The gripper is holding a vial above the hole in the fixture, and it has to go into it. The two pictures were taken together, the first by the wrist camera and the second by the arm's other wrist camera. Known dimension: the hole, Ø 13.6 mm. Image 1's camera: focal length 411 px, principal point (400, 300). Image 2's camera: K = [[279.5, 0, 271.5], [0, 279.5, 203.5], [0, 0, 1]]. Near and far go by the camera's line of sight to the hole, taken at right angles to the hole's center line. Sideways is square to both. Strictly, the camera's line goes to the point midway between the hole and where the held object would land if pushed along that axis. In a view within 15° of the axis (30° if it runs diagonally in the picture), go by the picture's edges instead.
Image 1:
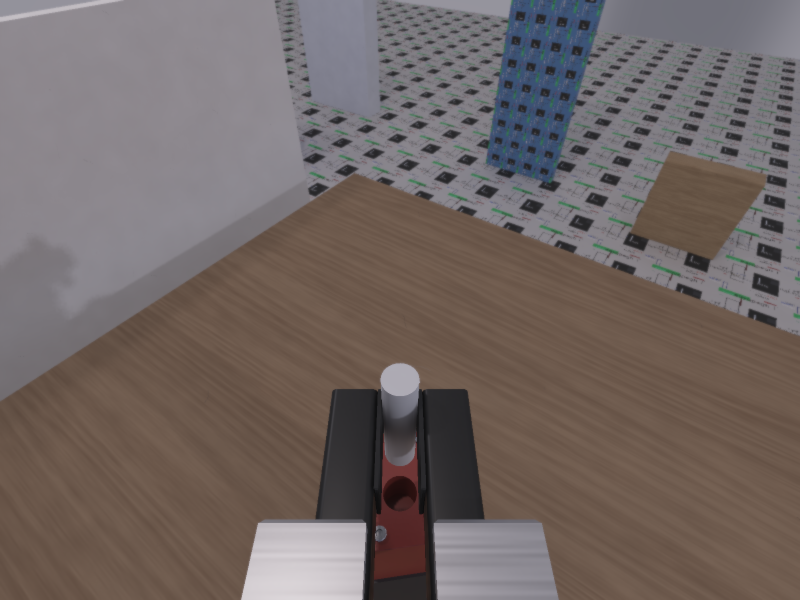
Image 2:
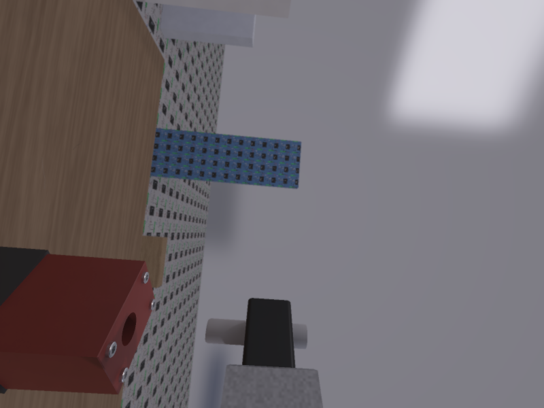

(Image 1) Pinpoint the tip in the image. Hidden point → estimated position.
(399, 452)
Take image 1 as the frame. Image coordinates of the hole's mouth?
(399, 493)
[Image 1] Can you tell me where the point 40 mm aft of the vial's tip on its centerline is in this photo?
(399, 388)
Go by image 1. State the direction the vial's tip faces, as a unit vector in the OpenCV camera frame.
[0.00, 0.70, 0.71]
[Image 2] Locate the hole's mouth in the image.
(129, 328)
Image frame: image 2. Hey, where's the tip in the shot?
(207, 330)
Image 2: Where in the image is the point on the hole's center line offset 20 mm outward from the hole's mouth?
(175, 331)
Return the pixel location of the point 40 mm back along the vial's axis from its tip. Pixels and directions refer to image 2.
(295, 335)
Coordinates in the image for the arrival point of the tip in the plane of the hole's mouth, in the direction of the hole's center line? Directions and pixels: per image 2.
(130, 325)
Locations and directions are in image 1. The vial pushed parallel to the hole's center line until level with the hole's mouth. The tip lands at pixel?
(399, 488)
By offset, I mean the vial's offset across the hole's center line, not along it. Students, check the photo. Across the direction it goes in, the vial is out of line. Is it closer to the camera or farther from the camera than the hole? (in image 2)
Farther
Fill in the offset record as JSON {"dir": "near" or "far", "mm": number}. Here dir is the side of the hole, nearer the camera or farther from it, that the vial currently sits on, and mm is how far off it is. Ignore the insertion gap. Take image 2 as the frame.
{"dir": "far", "mm": 0.9}
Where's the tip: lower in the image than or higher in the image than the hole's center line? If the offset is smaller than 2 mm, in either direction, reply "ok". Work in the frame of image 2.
ok
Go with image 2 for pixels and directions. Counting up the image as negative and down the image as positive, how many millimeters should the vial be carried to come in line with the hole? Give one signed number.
+1.3 mm
